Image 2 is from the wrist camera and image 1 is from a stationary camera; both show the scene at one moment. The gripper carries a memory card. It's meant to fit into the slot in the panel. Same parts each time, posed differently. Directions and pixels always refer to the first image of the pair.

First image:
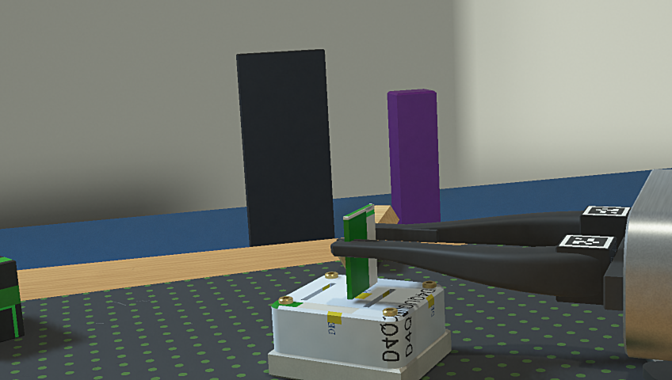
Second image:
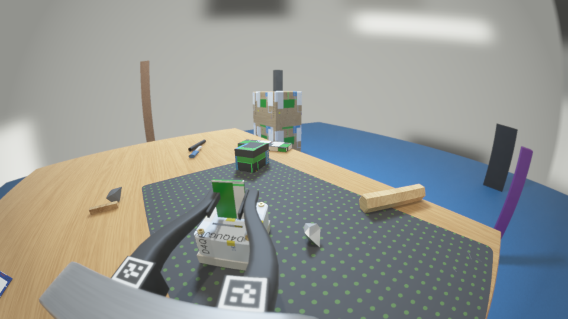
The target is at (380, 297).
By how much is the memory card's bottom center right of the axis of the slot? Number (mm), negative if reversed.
-6.5
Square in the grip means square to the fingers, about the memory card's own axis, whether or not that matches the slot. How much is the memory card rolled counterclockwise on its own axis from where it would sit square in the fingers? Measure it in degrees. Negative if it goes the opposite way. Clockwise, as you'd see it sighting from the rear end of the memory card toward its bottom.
-3
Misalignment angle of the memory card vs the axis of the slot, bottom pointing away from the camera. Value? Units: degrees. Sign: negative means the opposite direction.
0
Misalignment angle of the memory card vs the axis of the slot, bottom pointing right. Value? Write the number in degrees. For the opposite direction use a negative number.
0
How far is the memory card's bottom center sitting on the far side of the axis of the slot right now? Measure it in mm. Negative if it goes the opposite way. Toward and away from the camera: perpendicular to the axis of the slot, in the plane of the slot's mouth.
5.2
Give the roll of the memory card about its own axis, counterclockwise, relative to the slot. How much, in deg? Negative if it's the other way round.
2

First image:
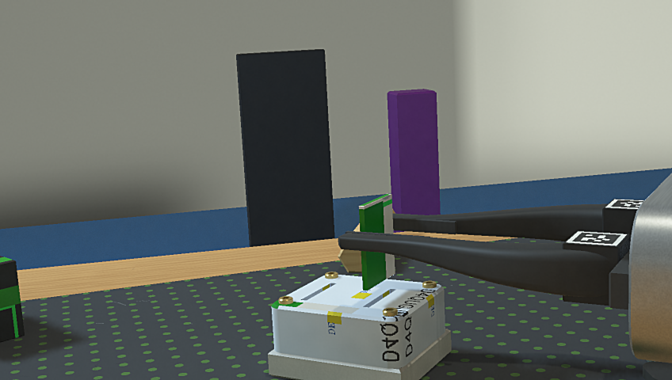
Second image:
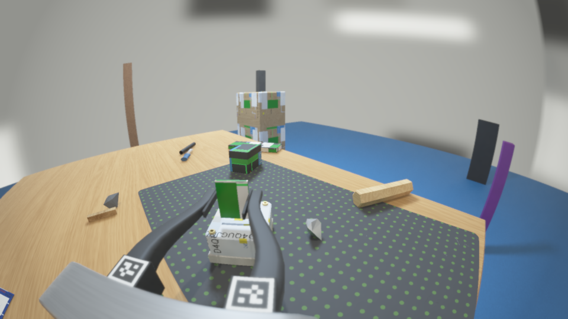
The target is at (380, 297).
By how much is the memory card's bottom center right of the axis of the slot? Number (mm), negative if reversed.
0.0
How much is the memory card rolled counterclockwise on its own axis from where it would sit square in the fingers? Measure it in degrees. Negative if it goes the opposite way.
0
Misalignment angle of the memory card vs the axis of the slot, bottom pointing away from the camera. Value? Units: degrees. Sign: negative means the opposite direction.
0
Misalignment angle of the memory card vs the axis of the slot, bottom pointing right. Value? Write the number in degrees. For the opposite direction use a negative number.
0
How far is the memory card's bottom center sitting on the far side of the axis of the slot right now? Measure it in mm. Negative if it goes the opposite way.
0.0
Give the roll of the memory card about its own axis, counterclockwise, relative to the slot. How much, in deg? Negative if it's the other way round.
0

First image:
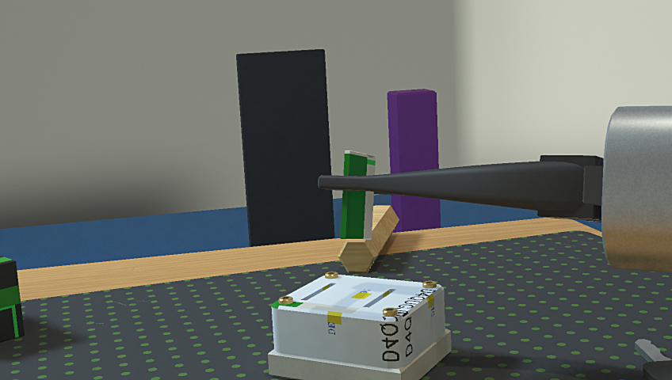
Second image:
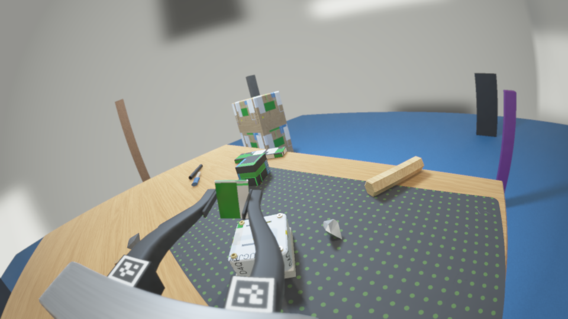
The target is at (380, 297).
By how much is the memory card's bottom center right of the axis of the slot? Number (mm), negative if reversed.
-7.9
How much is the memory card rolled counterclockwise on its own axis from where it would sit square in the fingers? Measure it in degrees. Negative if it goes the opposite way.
5
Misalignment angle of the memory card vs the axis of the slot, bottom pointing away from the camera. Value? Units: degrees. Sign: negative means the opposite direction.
-12
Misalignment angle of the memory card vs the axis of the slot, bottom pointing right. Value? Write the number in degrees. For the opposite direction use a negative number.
-5
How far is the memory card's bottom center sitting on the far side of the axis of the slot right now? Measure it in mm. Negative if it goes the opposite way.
-6.0
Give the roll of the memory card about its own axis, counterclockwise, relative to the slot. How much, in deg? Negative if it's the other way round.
3

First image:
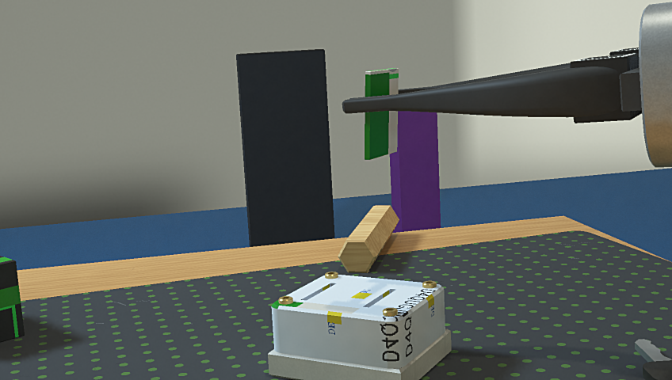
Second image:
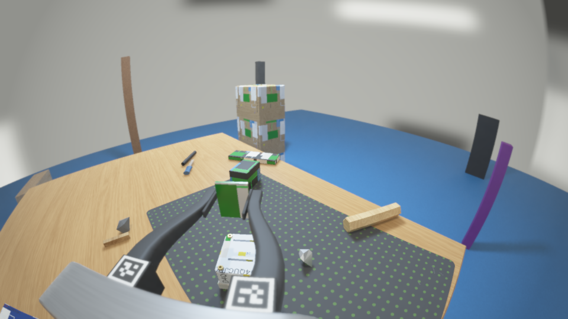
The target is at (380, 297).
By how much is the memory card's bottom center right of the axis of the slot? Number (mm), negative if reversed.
2.8
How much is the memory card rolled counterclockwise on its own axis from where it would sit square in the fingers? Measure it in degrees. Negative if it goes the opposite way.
0
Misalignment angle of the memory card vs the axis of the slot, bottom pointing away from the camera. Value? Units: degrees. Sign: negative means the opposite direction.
0
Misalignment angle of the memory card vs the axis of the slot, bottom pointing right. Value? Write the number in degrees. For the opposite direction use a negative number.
-3
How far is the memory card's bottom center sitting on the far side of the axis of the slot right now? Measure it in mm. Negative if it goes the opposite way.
3.0
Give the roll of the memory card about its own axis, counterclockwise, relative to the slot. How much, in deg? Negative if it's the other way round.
0

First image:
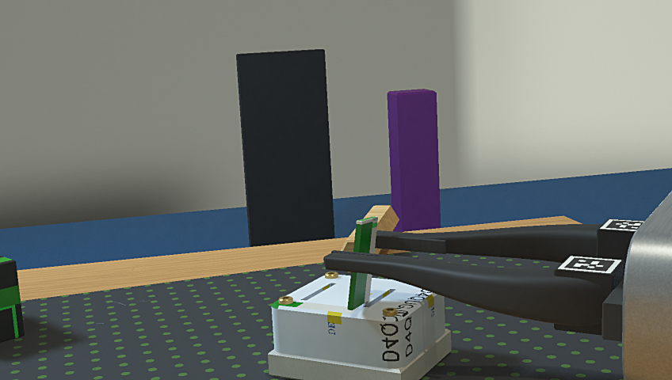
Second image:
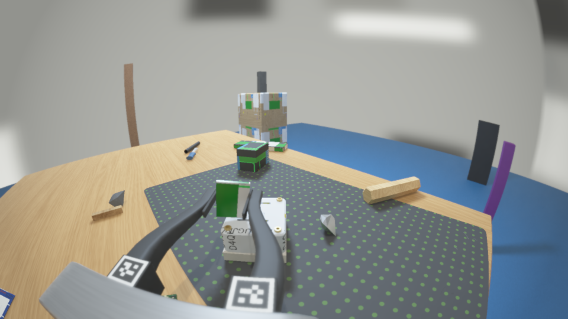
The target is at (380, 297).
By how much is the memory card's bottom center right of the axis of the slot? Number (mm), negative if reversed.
-8.1
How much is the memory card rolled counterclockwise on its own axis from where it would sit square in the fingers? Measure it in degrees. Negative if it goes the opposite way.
12
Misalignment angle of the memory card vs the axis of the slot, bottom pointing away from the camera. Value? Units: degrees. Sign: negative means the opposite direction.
-7
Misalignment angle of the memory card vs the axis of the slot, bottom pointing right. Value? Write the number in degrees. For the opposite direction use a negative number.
-9
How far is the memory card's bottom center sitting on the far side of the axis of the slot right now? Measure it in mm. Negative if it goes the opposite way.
-14.4
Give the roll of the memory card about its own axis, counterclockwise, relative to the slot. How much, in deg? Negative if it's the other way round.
12

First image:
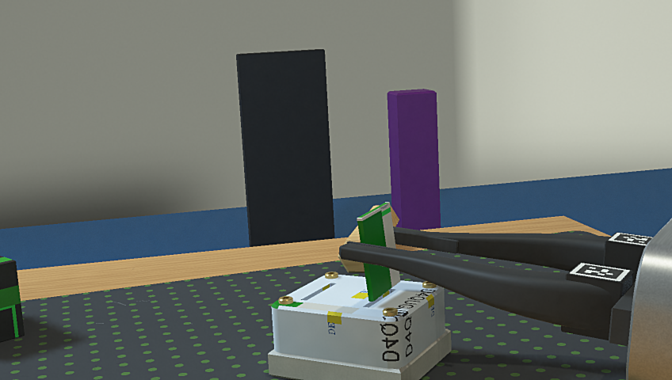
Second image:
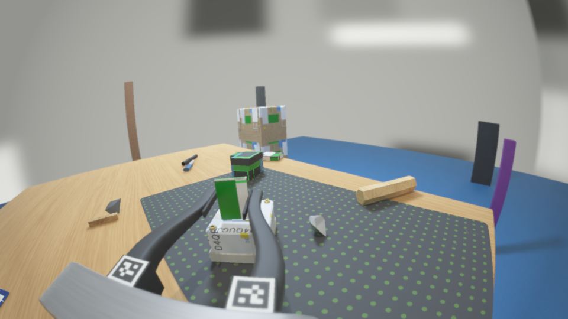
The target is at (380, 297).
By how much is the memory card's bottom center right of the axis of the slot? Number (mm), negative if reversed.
2.0
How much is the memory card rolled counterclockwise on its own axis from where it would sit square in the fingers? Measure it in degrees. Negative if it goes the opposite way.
0
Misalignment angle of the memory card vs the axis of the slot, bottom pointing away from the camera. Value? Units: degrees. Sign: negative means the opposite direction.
0
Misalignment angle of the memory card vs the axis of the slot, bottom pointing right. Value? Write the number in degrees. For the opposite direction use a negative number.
5
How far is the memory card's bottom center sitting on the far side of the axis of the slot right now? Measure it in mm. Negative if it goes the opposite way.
-1.1
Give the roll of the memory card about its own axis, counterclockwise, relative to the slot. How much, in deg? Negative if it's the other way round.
0
